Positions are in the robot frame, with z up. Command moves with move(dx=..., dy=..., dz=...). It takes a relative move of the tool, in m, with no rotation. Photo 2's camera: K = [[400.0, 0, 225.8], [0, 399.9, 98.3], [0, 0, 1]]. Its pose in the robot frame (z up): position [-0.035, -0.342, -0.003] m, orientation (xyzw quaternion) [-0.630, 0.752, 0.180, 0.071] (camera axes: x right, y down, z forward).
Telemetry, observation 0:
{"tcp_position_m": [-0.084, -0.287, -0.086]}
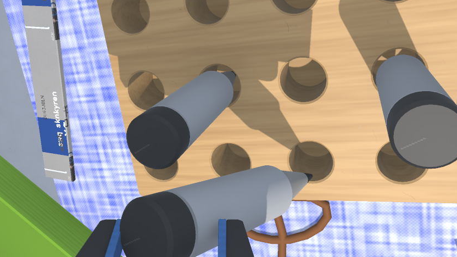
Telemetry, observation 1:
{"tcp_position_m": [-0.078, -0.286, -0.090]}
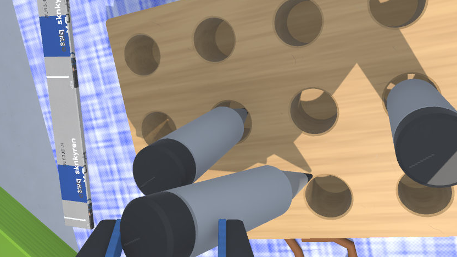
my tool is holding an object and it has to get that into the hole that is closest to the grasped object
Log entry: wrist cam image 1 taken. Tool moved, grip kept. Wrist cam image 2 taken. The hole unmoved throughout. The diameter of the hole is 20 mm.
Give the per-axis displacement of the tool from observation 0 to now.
[0.006, 0.001, -0.004]

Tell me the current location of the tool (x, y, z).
[-0.078, -0.286, -0.090]

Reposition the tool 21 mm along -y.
move(dx=0.000, dy=-0.021, dz=0.000)
